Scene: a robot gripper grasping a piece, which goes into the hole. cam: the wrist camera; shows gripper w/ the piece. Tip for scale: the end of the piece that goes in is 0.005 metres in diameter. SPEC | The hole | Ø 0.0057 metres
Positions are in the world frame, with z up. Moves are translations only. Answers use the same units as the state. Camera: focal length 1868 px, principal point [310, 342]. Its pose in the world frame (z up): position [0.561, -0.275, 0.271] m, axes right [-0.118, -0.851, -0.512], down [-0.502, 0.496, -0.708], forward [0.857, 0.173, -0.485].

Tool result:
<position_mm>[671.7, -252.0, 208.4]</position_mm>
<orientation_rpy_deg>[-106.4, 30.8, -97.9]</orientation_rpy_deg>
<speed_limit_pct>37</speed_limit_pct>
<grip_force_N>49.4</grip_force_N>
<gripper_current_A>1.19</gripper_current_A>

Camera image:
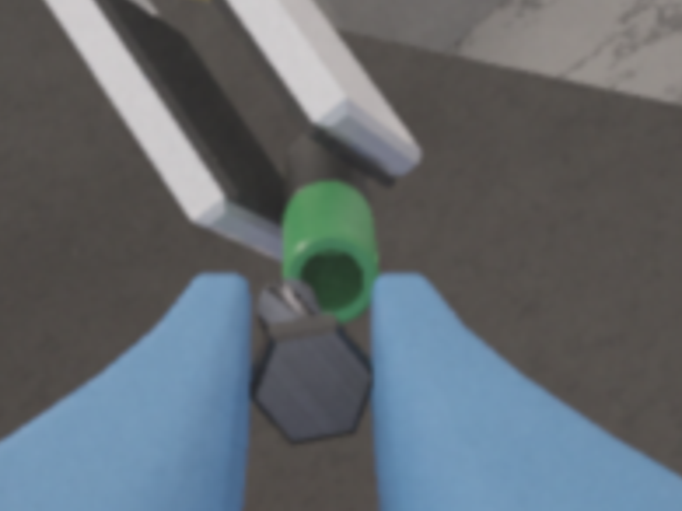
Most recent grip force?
49.4 N
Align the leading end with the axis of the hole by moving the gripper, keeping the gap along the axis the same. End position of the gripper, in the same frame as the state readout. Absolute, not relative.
[671.2, -254.8, 205.9]
